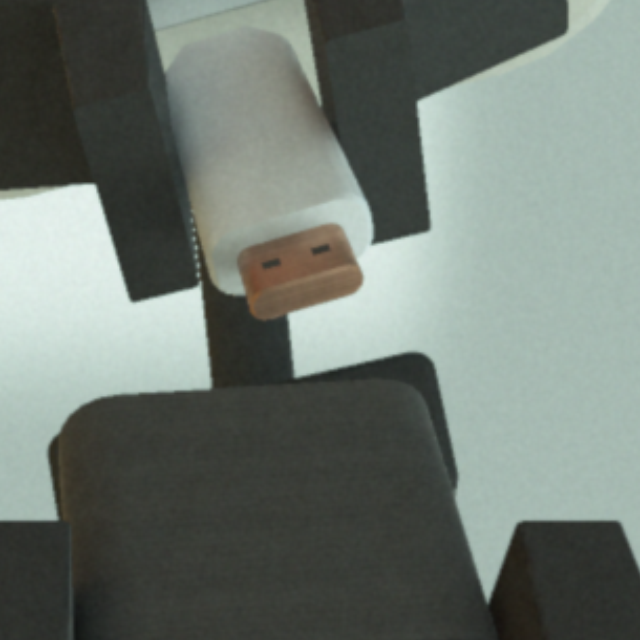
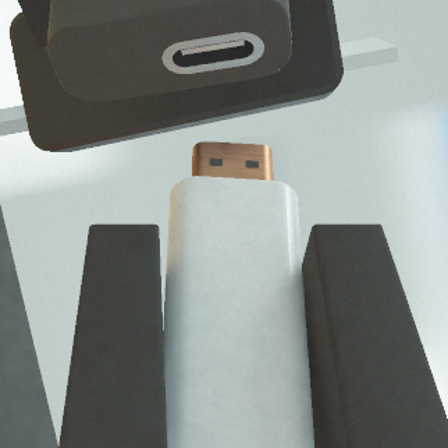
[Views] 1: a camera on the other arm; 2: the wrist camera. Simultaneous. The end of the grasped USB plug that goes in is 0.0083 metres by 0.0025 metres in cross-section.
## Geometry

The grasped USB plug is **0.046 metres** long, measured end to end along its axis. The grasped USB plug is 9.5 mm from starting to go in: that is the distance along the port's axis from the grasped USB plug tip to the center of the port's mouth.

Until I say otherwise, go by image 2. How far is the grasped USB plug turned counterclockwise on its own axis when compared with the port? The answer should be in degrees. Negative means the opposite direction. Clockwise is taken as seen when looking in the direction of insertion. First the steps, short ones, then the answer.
Across its leading end, its midline runs from (193, 148) to (271, 152)
Matched to the port, that would run from (193, 155) to (271, 144)
So it's rolled about 15° clockwise
Answer: -15
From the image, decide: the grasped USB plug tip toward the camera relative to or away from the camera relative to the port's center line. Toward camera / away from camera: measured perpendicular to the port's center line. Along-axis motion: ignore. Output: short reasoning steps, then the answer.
Leading end at (232, 150), port at (212, 53)
Gap along the axis ≈ 9.5 mm
Pushed straight in, it lands at (229, 79)
Its miss has a component of 27.2 px away from the camera
Scale that way ≈ 6.4 px/mm
Offset = 27.2 / 6.4 = 4.2 mm
Answer: away
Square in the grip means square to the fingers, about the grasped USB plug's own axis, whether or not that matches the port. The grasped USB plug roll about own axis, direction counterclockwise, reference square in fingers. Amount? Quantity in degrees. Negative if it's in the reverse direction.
-1
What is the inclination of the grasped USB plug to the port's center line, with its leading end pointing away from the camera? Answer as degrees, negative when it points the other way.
+11
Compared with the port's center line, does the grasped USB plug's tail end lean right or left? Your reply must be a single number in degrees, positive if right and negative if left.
-1
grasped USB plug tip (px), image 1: (307, 294)
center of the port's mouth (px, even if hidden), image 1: (306, 435)
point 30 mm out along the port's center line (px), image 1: (245, 173)
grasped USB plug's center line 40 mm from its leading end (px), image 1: (229, 80)
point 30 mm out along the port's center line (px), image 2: (219, 307)
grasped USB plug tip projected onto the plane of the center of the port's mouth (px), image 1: (330, 387)
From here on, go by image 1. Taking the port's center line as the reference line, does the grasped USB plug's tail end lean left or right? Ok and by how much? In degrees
left, 3°
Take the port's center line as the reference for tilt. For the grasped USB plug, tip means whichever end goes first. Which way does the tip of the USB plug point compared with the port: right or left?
Right
